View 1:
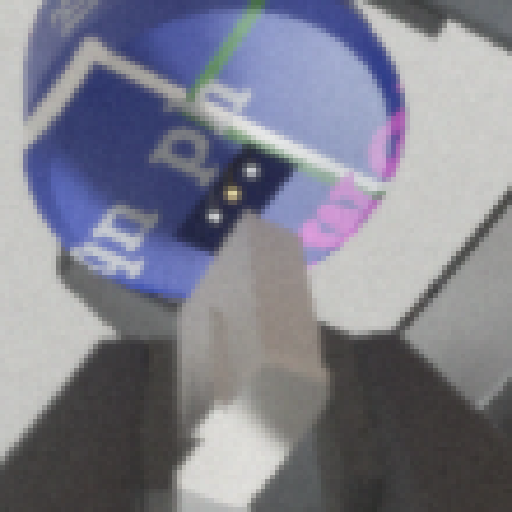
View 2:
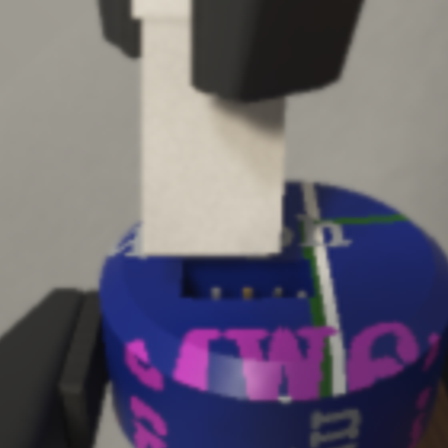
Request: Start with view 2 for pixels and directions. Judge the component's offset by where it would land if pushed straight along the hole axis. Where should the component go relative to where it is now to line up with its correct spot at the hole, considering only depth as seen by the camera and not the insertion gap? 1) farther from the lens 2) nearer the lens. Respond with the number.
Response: 1
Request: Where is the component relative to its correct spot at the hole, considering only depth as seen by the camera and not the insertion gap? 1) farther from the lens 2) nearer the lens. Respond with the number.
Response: 2
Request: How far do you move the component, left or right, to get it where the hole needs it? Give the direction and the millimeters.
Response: 3.5 mm right
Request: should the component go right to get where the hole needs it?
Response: yes
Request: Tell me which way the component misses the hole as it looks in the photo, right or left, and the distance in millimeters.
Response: Left, 3.5 millimeters
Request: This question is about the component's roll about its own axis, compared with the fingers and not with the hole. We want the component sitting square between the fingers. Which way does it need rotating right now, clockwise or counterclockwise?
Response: It needs rotating counterclockwise, by 28.4°.
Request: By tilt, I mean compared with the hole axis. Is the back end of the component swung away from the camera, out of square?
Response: Yes
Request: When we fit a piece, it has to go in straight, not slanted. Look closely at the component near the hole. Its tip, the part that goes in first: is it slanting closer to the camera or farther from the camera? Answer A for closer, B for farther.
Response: A
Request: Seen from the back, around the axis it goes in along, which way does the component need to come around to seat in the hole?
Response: Clockwise
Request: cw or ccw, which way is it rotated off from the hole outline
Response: ccw
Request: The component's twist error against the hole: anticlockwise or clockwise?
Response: The twist error is anticlockwise.
